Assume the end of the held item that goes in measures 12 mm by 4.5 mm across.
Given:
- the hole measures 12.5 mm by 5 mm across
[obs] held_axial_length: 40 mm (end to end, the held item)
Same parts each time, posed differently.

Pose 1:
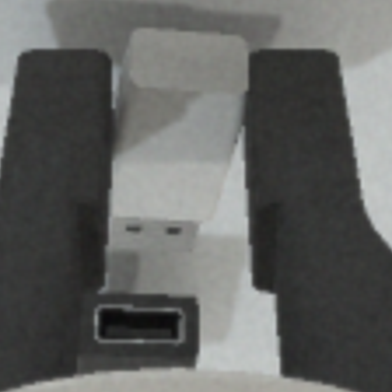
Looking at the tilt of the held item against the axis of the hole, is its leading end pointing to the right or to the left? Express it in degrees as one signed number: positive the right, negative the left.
-3.0
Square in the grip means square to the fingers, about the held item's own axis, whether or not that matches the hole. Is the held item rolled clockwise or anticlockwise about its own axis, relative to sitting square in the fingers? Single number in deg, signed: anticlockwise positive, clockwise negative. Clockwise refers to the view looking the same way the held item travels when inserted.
0.1
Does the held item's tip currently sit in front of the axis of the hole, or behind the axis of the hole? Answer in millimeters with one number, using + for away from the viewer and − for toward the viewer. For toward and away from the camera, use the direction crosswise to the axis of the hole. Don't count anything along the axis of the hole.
4.3
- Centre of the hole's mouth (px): (139, 324)
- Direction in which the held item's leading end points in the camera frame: [-0.13, 0.58, 0.80]

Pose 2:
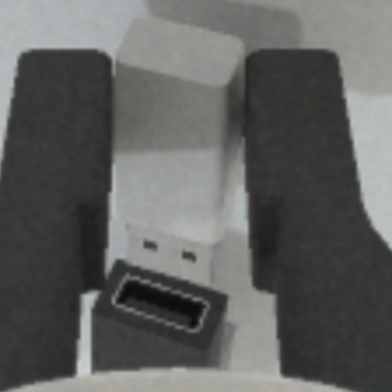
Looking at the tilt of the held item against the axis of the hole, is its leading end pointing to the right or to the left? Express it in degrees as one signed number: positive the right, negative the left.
2.2
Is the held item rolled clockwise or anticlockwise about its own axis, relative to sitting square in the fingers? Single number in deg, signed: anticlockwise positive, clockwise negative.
-18.4
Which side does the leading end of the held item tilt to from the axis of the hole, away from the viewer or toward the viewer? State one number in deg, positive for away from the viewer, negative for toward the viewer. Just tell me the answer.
-0.6
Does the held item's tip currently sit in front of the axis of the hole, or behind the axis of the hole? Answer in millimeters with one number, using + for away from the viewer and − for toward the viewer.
-1.0
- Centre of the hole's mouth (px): (160, 303)
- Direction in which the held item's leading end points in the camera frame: [-0.02, 0.70, 0.72]

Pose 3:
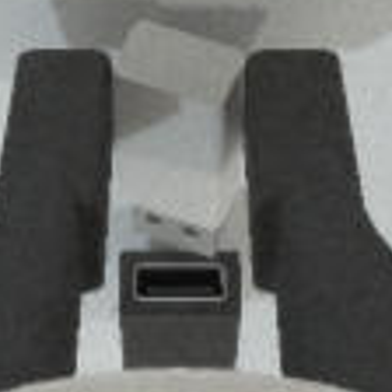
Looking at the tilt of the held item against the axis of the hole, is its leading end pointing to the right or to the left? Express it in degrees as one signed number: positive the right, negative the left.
0.0
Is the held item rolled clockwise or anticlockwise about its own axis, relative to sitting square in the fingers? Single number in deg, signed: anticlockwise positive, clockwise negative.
-21.0
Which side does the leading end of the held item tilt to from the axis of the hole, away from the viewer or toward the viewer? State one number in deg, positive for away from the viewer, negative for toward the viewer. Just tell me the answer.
0.0
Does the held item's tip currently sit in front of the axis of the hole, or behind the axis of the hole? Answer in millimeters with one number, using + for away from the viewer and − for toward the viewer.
2.5
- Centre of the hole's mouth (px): (180, 282)
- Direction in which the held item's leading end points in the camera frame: [0.00, 0.57, 0.82]

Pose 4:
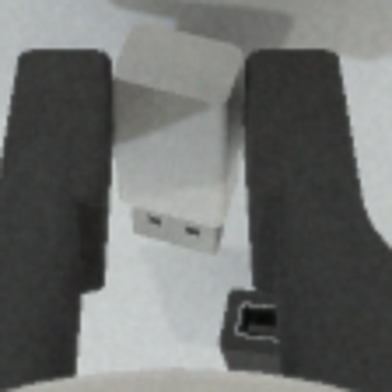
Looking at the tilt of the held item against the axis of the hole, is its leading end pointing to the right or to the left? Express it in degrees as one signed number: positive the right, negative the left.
-9.5
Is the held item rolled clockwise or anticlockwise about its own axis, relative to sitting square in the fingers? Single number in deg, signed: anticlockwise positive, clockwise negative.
-17.3
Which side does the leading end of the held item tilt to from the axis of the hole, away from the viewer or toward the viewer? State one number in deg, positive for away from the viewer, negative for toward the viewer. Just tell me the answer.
4.7
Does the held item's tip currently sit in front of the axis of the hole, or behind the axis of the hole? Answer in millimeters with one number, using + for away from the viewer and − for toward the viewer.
5.0
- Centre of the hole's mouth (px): (279, 324)
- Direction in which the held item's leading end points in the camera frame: [0.00, 0.57, 0.82]

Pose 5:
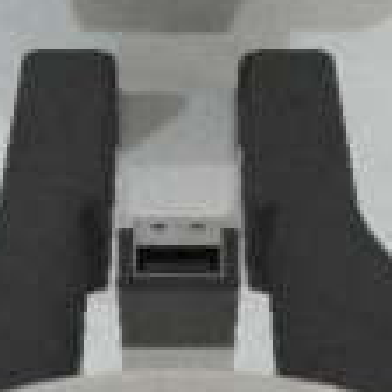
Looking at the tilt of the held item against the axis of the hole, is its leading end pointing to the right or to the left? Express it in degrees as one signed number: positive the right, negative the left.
0.0
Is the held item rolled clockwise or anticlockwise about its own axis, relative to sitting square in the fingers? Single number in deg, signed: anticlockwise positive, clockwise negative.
0.0
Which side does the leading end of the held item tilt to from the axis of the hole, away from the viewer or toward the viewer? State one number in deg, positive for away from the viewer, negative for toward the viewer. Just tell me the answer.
0.0
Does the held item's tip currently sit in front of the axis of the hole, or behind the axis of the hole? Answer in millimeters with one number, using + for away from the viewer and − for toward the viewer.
0.0
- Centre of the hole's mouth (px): (178, 258)
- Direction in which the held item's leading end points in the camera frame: [0.00, 0.57, 0.82]
